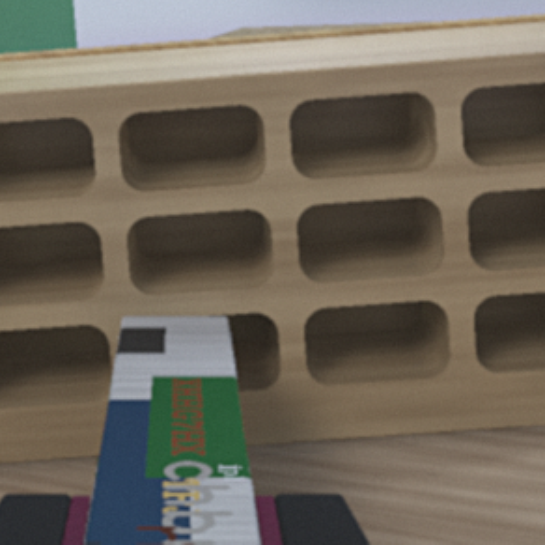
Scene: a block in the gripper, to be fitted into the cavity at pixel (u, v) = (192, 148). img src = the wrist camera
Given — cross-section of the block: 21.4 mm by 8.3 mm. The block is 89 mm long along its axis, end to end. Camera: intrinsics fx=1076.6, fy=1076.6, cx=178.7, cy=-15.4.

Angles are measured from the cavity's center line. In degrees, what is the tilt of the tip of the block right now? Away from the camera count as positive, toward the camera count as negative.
+3°
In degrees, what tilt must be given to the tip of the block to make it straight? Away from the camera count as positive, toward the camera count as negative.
-3°
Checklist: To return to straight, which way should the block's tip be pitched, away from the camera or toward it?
The tip should be pitched 3° toward the camera.
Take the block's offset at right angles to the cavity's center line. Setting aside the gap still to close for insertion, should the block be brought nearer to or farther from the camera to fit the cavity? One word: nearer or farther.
nearer
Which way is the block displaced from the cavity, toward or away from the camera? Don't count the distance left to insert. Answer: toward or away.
away
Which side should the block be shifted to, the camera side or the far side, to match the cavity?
The camera side, 38 mm.
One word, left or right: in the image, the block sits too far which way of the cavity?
left
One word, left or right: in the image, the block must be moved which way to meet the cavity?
right
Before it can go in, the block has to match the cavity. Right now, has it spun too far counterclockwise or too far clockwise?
clockwise
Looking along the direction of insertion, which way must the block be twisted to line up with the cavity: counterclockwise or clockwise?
counterclockwise
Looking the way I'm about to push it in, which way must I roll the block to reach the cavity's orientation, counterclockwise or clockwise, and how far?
Counterclockwise, 4°.
